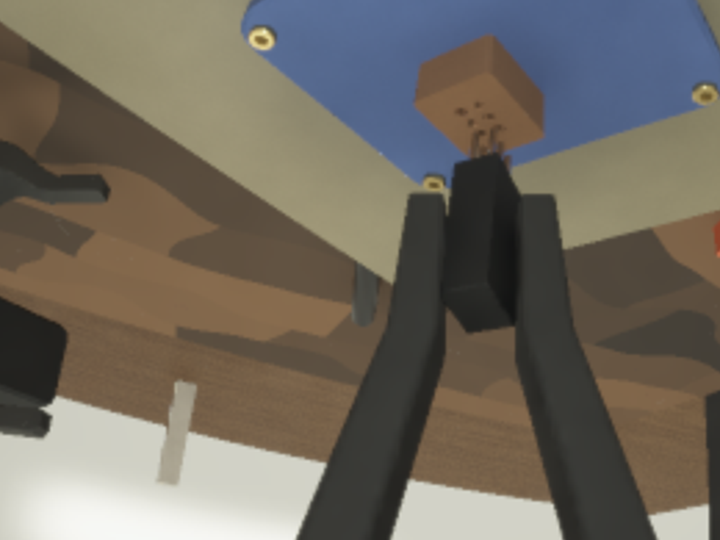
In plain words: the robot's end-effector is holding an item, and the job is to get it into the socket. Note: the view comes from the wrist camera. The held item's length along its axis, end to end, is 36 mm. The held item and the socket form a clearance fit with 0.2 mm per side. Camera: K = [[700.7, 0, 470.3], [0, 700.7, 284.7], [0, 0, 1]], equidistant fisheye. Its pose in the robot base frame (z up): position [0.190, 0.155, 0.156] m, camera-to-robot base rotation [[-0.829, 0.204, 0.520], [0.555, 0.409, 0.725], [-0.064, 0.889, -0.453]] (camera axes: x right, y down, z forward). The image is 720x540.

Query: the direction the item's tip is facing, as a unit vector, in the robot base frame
[0.07, 0.15, -0.99]
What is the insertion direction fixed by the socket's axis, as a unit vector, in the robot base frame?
[0.00, 0.00, -1.00]
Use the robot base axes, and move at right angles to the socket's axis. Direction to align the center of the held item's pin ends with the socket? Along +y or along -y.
-y
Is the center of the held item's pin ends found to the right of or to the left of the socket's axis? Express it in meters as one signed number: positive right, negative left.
+0.002
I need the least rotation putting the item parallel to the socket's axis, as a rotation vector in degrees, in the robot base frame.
[-9, 4, 0]
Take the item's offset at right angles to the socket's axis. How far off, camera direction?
4 mm too far from the camera.
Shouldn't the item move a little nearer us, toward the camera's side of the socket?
Yes
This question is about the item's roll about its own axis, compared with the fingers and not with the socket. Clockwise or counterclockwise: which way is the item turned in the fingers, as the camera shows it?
counterclockwise
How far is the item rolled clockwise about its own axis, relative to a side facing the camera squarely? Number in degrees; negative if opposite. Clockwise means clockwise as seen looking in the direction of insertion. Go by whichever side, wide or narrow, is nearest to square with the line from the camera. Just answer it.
-26
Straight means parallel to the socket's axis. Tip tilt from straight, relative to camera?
9° away from the camera.
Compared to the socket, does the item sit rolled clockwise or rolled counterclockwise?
clockwise
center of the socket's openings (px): [480, 120]
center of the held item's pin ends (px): [492, 146]
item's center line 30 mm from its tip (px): [479, 278]
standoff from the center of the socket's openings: 0.003 m
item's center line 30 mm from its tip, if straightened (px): [483, 295]
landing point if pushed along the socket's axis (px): [493, 134]
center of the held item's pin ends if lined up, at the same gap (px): [479, 132]
